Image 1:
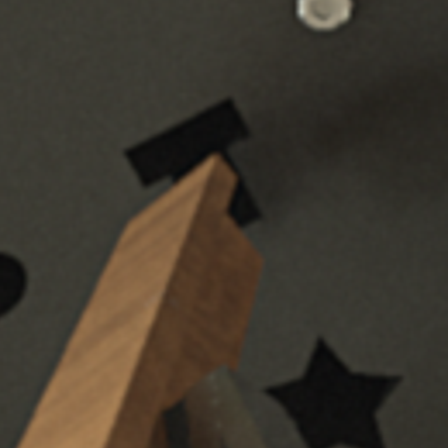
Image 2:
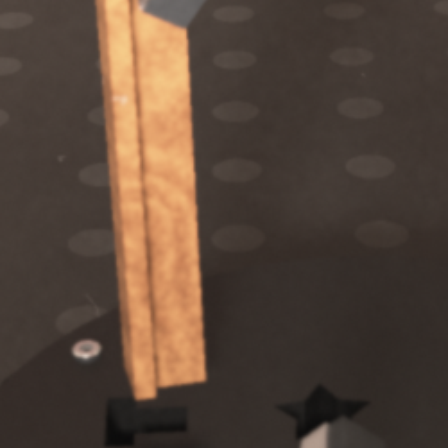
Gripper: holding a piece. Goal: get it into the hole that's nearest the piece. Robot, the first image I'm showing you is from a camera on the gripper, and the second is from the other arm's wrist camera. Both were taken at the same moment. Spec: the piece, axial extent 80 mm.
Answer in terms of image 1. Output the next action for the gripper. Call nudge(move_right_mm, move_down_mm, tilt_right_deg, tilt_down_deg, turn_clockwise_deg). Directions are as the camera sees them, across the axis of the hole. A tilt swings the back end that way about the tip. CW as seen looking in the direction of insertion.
nudge(-1.9, -2.6, -6, 5, 11)
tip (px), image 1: (207, 232)
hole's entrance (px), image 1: (205, 178)
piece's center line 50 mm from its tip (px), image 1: (142, 417)
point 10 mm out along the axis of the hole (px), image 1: (182, 211)
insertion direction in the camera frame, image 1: [0.36, -0.42, 0.83]
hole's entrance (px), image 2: (146, 420)
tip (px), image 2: (166, 377)
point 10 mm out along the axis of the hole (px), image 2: (142, 364)
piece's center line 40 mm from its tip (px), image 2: (148, 109)
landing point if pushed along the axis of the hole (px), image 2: (169, 418)
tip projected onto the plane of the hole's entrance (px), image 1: (223, 206)
